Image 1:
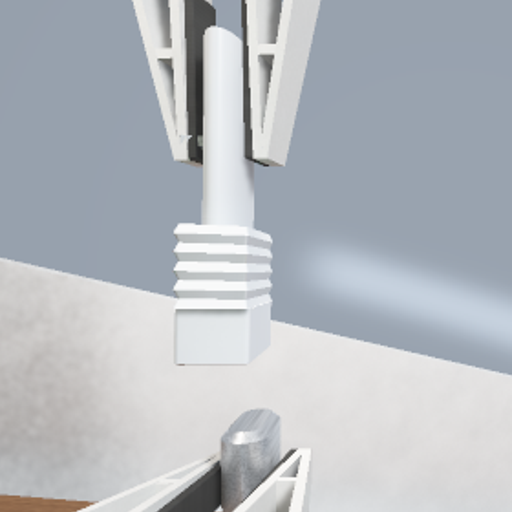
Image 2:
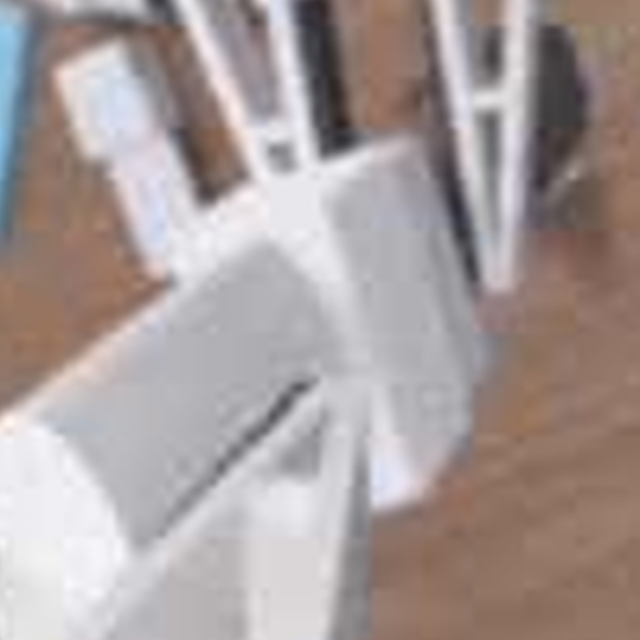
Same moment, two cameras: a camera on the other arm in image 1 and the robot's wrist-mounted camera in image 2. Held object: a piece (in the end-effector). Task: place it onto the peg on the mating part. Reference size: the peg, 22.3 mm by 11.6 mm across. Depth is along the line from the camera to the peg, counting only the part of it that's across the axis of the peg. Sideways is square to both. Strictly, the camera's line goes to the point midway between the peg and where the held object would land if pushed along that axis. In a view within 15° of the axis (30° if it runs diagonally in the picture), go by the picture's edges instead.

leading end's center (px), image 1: (228, 354)
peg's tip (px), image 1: (252, 419)
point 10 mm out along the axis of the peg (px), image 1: (251, 380)
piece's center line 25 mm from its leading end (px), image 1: (229, 253)
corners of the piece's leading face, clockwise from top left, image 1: (172, 365), (211, 346), (271, 346), (248, 365)
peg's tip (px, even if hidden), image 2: (379, 248)
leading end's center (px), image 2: (387, 271)
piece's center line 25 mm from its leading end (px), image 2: (314, 349)
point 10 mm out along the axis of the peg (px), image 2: (356, 271)
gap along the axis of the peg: 17 mm
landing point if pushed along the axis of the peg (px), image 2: (423, 232)
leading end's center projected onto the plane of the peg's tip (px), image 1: (229, 421)
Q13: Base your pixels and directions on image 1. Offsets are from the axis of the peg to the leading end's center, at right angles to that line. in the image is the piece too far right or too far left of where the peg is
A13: too far left
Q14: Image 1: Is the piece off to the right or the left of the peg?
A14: It's off to the left.
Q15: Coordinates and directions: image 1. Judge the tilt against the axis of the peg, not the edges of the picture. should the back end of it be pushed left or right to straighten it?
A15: left
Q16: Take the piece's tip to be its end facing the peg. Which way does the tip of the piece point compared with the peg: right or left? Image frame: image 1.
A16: Left
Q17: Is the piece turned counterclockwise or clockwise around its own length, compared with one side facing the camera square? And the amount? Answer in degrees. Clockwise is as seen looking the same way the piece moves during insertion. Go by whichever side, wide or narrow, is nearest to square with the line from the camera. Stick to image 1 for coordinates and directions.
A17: 15 degrees clockwise
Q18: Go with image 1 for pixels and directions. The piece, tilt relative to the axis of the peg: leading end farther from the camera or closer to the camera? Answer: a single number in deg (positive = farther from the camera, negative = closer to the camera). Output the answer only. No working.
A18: 0
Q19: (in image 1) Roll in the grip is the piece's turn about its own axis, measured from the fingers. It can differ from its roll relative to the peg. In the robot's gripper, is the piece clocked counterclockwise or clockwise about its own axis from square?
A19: counterclockwise
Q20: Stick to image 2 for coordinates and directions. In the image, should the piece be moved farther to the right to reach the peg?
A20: No
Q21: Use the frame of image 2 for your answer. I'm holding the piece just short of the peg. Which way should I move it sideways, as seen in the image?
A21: Left.
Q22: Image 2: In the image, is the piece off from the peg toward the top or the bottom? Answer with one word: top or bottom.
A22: top
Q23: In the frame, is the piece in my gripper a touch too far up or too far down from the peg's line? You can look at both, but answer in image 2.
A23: up
